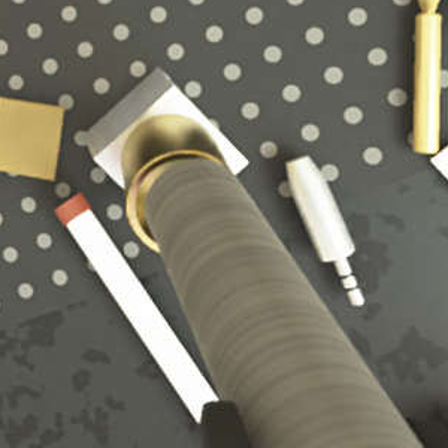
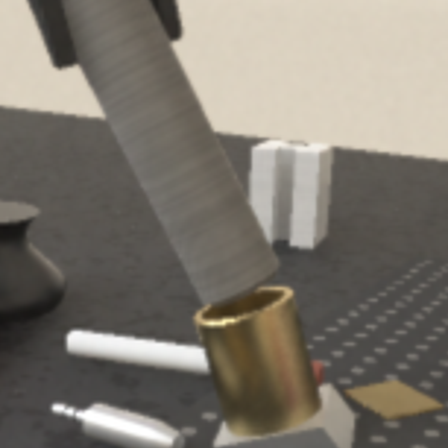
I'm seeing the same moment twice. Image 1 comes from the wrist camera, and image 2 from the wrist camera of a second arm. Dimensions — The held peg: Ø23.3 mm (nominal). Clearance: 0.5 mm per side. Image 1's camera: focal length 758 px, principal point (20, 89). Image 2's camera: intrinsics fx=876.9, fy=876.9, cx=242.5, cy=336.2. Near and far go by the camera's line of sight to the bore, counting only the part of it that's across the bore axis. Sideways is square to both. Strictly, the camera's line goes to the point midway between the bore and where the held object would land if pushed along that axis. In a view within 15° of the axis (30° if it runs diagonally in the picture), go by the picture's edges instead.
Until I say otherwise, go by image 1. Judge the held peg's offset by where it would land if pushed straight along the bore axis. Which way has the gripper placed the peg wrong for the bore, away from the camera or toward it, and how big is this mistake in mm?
Toward the camera, 3 mm.
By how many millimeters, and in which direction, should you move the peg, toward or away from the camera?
3 mm away from the camera
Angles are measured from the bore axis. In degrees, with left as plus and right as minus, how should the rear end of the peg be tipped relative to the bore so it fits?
+5°
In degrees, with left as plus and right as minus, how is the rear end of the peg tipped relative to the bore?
-5°
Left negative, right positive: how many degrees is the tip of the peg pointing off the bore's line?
-5°
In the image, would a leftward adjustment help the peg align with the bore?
Yes
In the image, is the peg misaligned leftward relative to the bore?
No
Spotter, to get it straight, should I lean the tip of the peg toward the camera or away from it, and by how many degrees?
Away from the camera, 10°
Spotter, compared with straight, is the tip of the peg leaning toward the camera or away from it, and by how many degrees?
Toward the camera, 10°
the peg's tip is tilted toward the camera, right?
yes
